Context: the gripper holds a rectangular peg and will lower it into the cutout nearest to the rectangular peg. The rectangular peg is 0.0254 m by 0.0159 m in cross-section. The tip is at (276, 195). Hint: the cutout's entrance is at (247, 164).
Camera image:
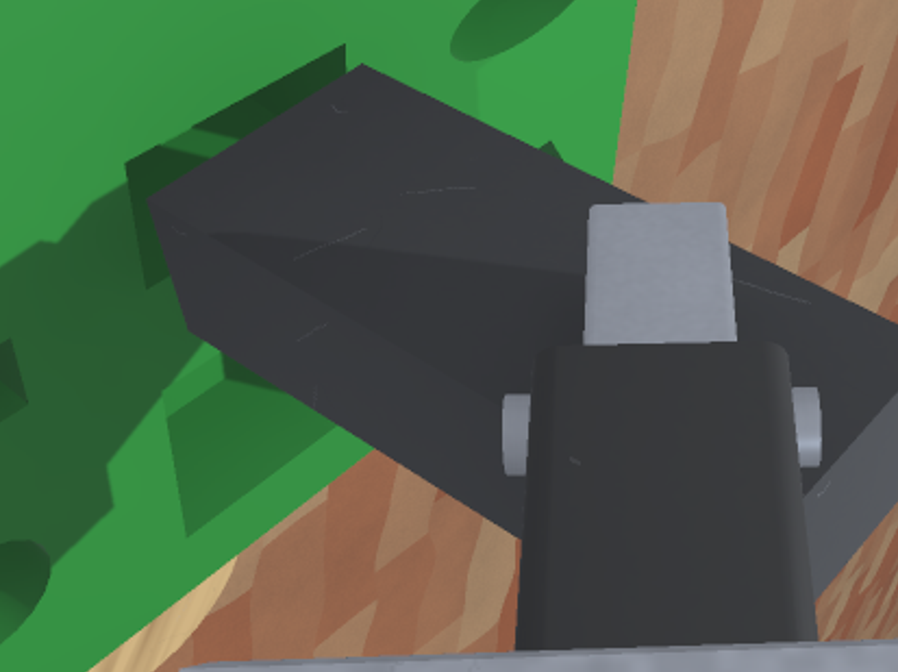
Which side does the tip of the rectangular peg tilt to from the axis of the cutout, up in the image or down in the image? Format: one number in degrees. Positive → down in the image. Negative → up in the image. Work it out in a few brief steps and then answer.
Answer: Tip at (276, 195)
50 mm back along its center line: (702, 431)
If it were straight, that would be at (690, 491)
The difference has a component of 54.9 px up in the image
At about 12.21 px/mm, that's 54.9 / 12.21 = 4.5 mm
Its tail end leans asin(4.5 / 50) = 5° that way, so its tip points down in the image
So: 5
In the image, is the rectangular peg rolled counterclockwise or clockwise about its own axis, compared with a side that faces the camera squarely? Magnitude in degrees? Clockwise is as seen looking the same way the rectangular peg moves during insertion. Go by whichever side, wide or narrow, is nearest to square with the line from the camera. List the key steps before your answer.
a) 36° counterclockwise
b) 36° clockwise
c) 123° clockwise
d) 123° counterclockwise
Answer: Across its tip, its midline runs from (167, 267) to (374, 129)
Square to the camera, that would run from (207, 312) to (344, 79)
So it's rolled about 36° clockwise
So: b
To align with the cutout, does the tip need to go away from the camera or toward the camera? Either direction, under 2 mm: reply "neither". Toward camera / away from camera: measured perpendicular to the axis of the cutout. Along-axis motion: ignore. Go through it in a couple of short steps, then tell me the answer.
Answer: Tip at (276, 195), cutout at (247, 164)
Gap along the axis ≈ 5.4 mm
Pushed straight in, it lands at (237, 166)
Its miss has a component of 6.8 px toward the camera
Scale that way ≈ 6.48 px/mm
Offset = 6.8 / 6.48 = 1.0 mm
So: neither
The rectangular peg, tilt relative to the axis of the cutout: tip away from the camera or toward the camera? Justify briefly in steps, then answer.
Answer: If it were straight, the rectangular peg would be seen about 55° from end-on
It's seen about 49° from end-on
Its tail end leans 55 - 49 = 6° toward the camera, so its tip points away from the camera
So: Away
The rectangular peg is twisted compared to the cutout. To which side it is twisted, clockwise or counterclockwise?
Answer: Counterclockwise
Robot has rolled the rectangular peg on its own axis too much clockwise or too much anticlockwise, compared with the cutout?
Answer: anticlockwise
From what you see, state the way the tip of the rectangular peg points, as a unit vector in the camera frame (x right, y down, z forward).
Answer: [-0.81, -0.41, 0.41]
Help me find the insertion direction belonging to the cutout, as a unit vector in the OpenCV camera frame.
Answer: [-0.79, -0.52, 0.32]
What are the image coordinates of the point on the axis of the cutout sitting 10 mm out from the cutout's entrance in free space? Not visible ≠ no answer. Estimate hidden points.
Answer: (320, 216)
